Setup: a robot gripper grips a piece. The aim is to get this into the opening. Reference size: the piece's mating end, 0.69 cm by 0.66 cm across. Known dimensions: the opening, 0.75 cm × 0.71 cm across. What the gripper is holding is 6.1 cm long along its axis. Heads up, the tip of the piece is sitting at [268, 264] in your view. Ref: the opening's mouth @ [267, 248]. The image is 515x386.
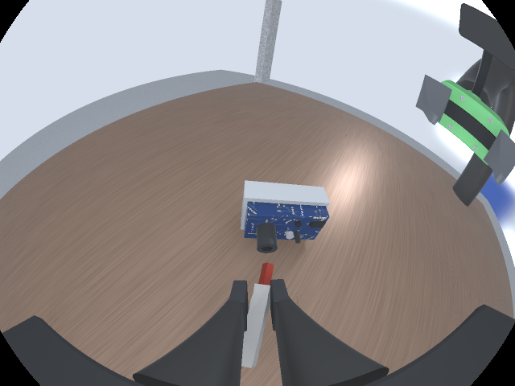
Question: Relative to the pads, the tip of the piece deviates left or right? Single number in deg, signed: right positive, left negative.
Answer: 13
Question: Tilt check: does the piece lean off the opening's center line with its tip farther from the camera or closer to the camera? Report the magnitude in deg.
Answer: Farther, 2 degrees
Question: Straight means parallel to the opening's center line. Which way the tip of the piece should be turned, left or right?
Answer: It should be turned to the left.
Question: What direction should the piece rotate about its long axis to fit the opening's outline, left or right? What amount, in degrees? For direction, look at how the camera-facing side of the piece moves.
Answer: Can't tell exactly from this view: somewhere between 11 degrees right and 52 degrees right. A closer look or another angle would help.
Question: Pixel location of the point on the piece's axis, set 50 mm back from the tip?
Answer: [250, 345]
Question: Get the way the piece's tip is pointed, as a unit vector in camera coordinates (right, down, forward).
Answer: [0.21, -0.66, 0.72]
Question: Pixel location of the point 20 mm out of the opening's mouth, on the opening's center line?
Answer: [268, 277]
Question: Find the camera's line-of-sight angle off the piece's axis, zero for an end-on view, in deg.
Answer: 67 degrees
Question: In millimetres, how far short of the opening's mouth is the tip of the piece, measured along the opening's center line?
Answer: 12.0 mm
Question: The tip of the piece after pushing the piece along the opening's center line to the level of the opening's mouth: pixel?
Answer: [267, 247]
